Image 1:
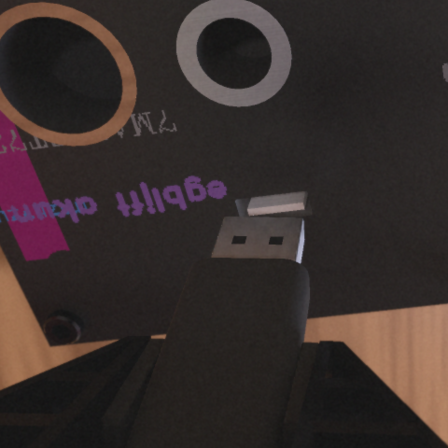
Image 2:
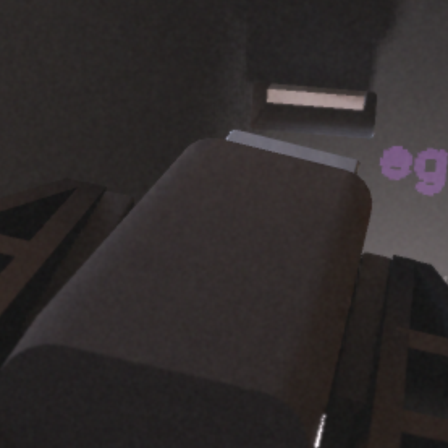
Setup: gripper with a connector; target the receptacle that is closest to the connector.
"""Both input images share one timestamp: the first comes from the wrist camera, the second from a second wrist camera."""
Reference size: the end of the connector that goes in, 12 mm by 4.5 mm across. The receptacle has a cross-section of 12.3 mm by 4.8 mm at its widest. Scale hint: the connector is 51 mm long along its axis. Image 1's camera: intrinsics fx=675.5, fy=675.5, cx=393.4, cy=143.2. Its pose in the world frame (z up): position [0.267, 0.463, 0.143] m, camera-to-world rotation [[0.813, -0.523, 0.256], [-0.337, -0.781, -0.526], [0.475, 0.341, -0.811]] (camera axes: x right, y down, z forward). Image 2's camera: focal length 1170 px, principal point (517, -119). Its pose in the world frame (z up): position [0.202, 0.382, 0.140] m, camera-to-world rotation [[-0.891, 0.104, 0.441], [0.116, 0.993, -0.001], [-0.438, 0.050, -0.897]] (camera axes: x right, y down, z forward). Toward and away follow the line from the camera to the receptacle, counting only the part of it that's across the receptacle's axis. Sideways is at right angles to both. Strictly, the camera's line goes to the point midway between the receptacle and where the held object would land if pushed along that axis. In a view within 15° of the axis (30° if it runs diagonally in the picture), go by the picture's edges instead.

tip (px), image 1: (264, 227)
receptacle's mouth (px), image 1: (274, 207)
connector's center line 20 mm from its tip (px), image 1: (240, 326)
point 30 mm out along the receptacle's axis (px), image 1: (237, 333)
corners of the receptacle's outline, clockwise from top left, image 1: (234, 199), (307, 190), (312, 215), (241, 223)
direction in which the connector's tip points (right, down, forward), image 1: [-0.01, -0.52, 0.85]
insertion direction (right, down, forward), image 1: [0.00, -0.46, 0.89]
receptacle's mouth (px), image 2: (313, 110)
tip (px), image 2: (290, 167)
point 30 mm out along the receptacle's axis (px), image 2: (261, 232)
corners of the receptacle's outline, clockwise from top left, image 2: (253, 82), (377, 92), (373, 138), (250, 129)
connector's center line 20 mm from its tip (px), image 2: (252, 241)
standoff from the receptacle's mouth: 10 mm
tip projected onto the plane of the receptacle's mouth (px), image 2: (305, 133)
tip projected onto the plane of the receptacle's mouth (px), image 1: (274, 194)
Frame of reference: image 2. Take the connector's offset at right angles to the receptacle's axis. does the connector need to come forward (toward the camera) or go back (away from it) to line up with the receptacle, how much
forward, 3 mm
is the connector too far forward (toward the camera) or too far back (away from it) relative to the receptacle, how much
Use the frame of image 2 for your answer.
too far back, 3 mm
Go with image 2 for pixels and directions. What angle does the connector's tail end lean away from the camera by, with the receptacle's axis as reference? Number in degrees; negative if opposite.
-4
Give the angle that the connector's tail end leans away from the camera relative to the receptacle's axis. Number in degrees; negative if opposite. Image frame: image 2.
-4
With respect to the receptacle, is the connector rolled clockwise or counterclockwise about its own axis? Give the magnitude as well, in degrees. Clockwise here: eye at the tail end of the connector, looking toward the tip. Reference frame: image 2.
10° clockwise
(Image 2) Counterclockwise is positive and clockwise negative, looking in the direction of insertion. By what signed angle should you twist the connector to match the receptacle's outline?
+10°
